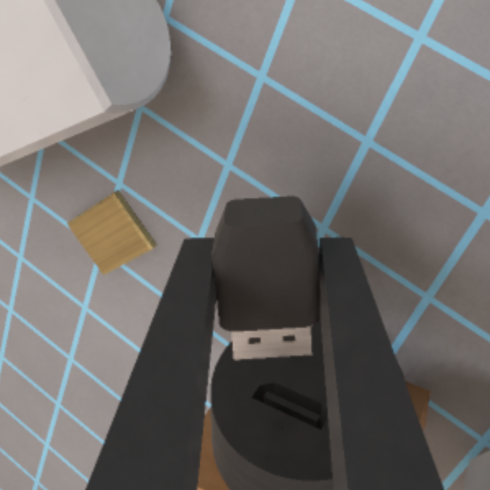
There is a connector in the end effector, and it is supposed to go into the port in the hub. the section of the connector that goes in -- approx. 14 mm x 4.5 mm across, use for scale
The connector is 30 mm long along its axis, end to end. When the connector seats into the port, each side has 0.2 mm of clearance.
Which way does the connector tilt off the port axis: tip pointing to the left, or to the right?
Right

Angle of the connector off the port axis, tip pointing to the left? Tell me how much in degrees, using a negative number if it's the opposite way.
-4

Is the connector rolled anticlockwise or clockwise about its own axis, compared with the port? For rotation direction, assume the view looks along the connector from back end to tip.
Anticlockwise

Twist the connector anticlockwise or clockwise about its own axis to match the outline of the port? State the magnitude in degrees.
Clockwise, 28°

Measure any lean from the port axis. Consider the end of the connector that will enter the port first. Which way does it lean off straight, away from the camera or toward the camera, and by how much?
Toward the camera, 2°

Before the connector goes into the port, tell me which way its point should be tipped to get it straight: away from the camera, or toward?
Away

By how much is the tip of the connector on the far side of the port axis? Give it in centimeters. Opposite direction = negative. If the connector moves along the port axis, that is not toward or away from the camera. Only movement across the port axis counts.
0.17

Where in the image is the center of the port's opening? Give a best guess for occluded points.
(291, 402)

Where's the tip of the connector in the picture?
(273, 348)

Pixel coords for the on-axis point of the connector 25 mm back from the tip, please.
(265, 234)

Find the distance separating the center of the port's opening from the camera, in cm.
14.4 cm

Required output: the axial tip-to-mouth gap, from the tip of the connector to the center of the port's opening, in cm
1.16 cm

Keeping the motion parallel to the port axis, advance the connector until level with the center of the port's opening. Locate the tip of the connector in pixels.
(272, 394)

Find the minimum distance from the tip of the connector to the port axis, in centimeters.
0.40 cm
